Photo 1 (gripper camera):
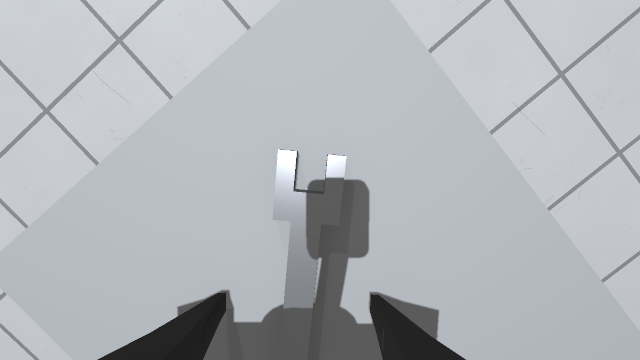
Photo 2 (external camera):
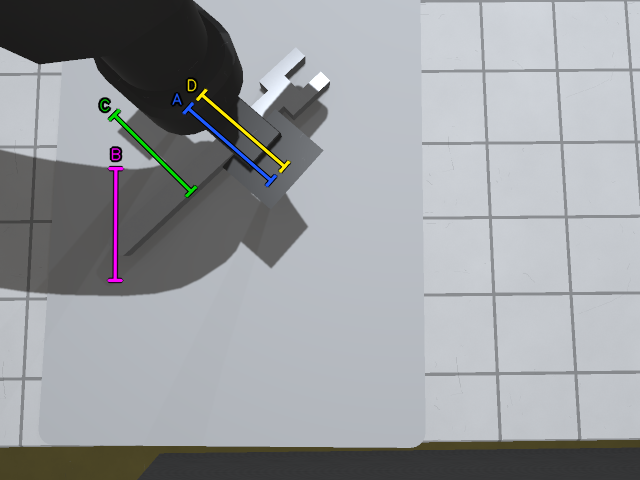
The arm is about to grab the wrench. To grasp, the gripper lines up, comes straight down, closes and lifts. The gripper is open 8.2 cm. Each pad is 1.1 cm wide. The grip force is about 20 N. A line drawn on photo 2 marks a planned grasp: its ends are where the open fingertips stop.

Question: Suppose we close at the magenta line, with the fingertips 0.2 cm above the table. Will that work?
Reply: No
